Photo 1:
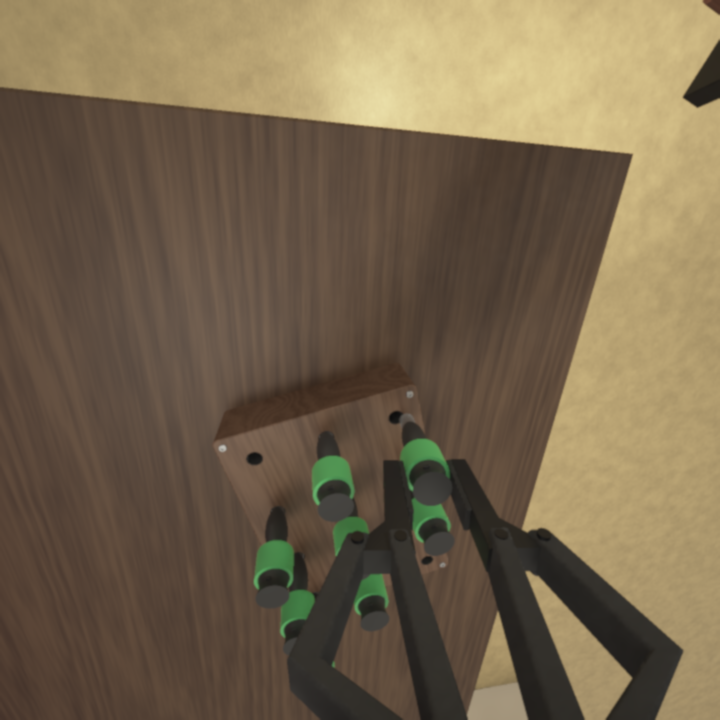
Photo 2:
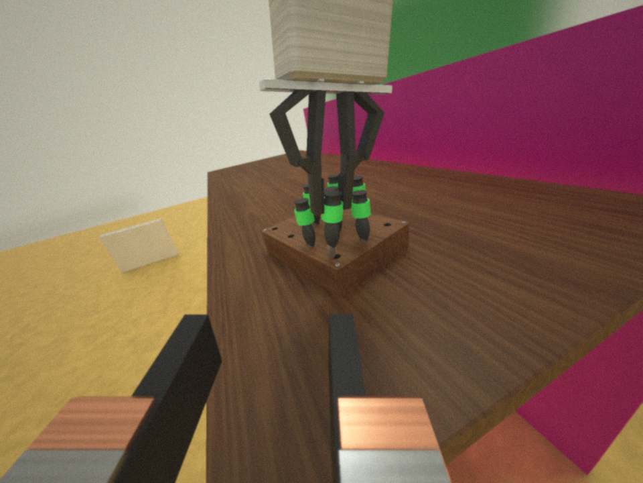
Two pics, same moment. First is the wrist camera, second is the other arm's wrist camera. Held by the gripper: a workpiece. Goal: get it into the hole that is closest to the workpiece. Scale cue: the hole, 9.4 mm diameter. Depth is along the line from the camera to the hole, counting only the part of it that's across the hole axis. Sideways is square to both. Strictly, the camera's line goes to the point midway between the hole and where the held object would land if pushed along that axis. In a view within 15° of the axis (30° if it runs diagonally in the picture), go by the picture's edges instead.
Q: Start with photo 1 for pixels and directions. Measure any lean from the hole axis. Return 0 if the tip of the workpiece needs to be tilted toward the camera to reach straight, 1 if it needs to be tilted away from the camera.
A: 0
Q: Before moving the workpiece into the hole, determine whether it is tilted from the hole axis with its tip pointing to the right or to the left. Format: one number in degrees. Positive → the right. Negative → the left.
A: 4
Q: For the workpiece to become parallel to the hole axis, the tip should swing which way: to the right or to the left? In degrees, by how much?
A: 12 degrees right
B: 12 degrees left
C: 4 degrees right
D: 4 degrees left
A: D
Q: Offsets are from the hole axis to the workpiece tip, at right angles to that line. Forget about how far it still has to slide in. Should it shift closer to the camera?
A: Yes
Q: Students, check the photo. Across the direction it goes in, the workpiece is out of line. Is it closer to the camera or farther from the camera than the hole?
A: Farther
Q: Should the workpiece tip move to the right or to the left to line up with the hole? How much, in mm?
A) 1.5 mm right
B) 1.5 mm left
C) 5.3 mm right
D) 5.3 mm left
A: D
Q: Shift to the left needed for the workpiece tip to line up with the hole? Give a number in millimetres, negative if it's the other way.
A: 5.3
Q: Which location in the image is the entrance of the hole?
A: (396, 417)
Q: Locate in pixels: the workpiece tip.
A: (405, 417)
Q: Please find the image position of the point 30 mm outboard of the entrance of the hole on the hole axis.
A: (410, 445)
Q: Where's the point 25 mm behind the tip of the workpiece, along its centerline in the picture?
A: (412, 436)
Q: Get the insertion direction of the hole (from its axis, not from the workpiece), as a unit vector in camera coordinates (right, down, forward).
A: [-0.17, -0.37, 0.91]
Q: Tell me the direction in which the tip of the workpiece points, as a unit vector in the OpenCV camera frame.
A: [-0.04, -0.27, 0.96]
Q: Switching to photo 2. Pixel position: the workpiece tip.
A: (331, 258)
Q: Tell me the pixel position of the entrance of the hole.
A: (336, 256)
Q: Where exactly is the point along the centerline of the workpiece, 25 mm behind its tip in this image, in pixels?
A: (331, 237)
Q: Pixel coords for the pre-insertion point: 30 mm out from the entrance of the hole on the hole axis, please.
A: (332, 232)
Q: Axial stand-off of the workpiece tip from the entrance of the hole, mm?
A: 0.7 mm
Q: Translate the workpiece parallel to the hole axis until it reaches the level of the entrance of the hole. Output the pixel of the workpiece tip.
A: (331, 258)
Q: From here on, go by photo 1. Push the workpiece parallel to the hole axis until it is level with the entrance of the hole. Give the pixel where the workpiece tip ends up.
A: (405, 416)
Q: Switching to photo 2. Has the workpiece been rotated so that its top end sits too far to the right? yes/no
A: yes
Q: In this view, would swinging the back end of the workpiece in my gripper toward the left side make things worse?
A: No
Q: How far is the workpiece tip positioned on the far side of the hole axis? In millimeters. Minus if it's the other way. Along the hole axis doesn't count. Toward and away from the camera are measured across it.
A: -2.4
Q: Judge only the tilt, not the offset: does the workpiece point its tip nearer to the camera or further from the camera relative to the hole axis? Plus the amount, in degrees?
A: 3 degrees further
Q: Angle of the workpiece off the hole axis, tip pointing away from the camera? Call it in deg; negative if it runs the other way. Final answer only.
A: 3
